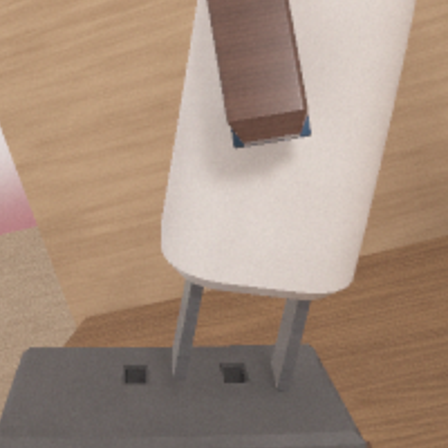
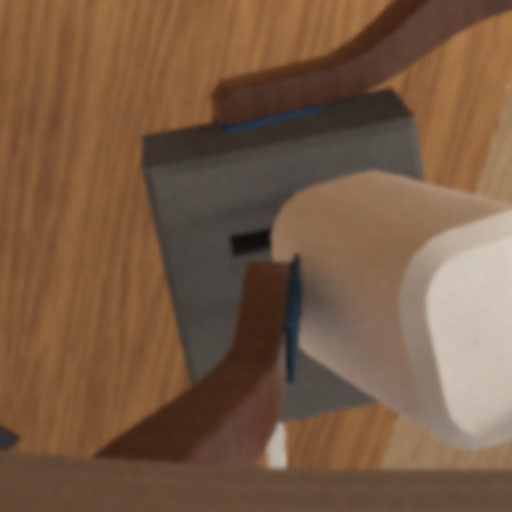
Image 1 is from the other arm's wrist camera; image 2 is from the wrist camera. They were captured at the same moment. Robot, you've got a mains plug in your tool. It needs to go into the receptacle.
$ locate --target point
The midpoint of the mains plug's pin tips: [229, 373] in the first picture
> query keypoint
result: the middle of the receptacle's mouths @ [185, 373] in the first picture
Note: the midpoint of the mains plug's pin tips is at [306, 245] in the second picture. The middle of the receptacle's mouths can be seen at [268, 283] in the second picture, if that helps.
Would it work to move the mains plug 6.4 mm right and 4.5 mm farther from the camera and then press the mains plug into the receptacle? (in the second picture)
No. That move goes the wrong way. Tilt the mains plug's back end 15° left and 8° farther from the camera, pivoting on its tip. Shift the mains plug 6.4 mm left and 4.5 mm farther from the camera. Then guide it straight in.
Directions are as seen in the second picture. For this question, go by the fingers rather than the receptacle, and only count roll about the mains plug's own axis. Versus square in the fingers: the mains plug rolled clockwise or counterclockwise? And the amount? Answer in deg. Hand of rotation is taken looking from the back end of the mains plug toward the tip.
13° counterclockwise
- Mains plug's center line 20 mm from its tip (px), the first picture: [260, 227]
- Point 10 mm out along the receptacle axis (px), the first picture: [185, 298]
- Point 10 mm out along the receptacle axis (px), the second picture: [276, 313]
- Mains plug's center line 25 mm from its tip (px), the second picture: [381, 279]
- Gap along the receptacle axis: 1.8 mm
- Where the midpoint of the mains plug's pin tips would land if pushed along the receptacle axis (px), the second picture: [304, 240]
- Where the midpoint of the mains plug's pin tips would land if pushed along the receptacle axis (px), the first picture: [228, 387]
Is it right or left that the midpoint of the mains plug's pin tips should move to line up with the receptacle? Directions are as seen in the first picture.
Left
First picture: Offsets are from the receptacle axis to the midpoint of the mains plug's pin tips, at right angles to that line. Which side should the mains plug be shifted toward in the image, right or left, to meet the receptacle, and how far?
Left, 5.5 mm
